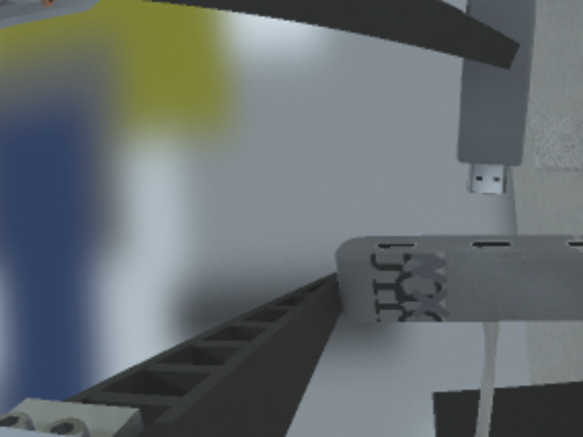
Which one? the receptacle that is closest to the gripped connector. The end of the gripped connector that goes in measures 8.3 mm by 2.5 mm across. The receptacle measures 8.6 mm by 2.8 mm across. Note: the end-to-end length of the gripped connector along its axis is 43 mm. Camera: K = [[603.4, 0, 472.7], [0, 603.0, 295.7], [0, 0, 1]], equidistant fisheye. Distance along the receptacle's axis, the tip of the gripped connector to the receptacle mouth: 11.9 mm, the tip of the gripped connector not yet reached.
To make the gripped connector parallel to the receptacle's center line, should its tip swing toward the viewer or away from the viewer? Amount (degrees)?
toward, 2 degrees
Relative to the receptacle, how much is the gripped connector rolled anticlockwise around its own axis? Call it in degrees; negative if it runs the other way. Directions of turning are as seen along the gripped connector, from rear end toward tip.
3
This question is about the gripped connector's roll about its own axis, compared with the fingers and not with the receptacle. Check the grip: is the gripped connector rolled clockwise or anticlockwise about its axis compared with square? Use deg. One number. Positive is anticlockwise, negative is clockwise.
0
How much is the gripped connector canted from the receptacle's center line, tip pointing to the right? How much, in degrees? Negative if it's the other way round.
-5
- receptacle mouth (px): [491, 244]
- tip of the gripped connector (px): [486, 192]
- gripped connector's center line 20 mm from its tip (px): [493, 98]
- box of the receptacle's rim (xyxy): [471, 241, 510, 246]
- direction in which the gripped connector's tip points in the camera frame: [-0.07, 0.87, 0.49]
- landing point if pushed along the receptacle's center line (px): [486, 244]
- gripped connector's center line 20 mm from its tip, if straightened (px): [485, 98]
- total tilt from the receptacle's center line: 5 degrees
